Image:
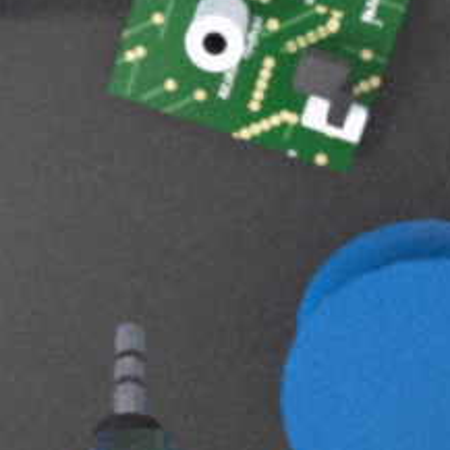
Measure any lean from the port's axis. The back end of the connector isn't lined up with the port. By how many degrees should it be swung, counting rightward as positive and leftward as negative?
-13°

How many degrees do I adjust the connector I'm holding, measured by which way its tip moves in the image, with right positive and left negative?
13°

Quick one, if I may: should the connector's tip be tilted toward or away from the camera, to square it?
Away

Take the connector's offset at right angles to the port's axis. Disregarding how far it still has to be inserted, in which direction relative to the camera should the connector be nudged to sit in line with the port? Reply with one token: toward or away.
toward

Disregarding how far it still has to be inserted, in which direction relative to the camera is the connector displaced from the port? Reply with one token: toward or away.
away

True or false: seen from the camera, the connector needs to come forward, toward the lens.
True
